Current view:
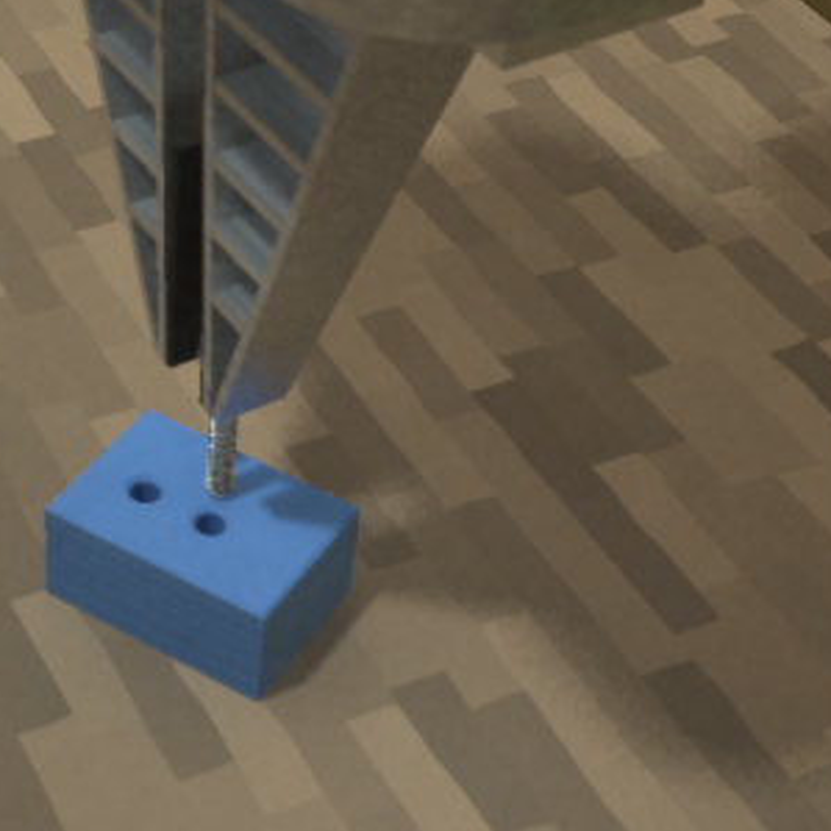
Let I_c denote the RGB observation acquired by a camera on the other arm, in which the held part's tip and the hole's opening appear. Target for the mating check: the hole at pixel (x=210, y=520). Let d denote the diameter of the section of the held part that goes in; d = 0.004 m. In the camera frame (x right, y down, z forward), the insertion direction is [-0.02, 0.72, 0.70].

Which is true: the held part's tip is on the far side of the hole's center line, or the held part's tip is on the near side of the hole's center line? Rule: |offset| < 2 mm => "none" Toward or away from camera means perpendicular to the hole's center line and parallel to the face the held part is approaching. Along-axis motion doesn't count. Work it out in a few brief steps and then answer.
Tip at [219, 487], hole at [210, 520]
Gap along the axis ≈ 1.3 mm
Pushed straight in, it lands at [219, 493]
Its miss has a component of 27.6 px to the far side
Scale that way ≈ 5.03 px/mm
Offset = 27.6 / 5.03 = 5.5 mm
Answer: far side
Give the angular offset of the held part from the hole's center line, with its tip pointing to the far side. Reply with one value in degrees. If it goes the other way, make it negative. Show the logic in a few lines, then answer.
If it were straight, the held part would be seen about 46° from end-on
It's seen about 46° from end-on
Its top leans 46 - 46 = 0°
Answer: 0
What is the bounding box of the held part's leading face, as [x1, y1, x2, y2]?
[205, 477, 233, 497]
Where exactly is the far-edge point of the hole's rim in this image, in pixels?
[211, 509]
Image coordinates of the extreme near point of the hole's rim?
[210, 532]
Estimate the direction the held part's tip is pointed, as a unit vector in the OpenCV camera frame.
[-0.02, 0.72, 0.70]
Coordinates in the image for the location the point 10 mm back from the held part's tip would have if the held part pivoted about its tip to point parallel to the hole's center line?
[222, 435]
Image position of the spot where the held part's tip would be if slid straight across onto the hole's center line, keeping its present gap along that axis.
[211, 514]
